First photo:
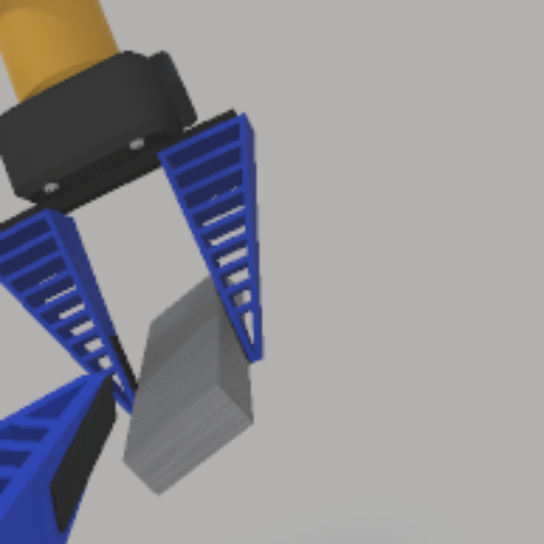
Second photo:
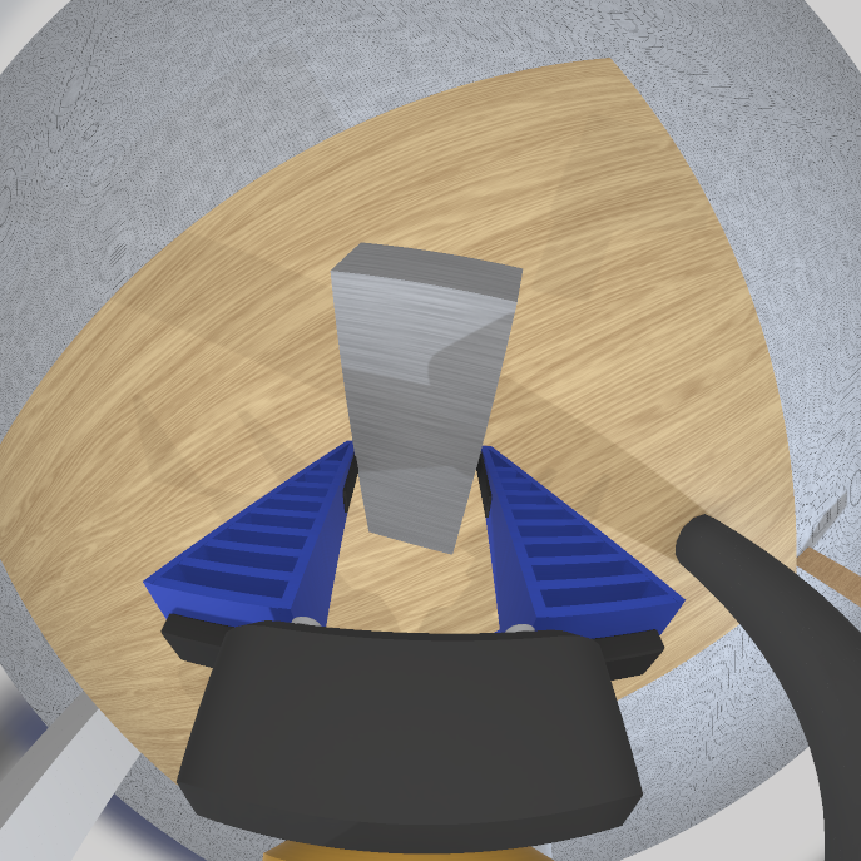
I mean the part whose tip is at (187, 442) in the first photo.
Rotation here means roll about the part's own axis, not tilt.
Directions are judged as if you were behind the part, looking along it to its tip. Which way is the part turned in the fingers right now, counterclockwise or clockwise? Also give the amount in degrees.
14° clockwise
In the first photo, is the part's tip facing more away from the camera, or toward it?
toward
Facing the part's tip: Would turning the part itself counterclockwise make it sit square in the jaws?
no
